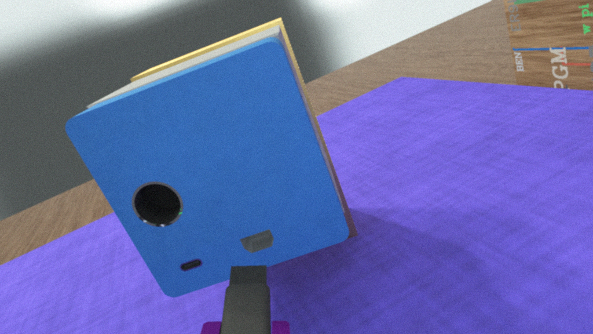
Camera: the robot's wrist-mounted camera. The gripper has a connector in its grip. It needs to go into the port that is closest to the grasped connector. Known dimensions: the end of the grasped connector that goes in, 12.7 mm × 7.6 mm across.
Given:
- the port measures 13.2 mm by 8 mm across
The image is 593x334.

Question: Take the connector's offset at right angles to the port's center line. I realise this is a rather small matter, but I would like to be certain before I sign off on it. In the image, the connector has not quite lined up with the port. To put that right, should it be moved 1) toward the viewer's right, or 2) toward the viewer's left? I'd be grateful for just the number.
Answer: 1
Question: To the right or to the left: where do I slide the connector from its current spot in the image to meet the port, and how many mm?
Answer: To the right, 2.3 mm
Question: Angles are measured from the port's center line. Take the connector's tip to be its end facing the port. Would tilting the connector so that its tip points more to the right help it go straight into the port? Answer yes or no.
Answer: yes
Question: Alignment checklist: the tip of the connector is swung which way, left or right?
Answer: left
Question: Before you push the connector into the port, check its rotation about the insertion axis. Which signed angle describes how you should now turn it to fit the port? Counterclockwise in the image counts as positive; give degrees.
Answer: +21°
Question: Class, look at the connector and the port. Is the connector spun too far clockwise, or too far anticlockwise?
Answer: clockwise
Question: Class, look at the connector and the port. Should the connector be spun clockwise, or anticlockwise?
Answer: anticlockwise
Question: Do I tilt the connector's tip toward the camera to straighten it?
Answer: No.
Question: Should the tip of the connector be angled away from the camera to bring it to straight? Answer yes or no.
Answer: yes
